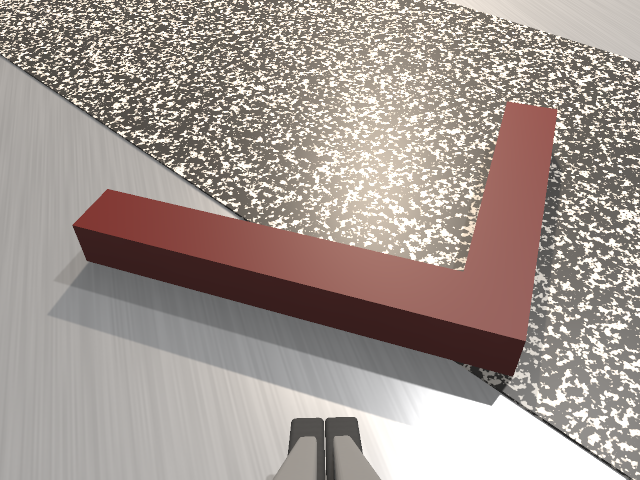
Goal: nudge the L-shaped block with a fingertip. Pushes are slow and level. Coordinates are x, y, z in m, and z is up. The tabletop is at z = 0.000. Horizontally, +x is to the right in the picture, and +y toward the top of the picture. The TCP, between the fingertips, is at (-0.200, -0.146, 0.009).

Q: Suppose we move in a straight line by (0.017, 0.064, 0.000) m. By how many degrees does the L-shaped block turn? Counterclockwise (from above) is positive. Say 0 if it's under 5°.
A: 0
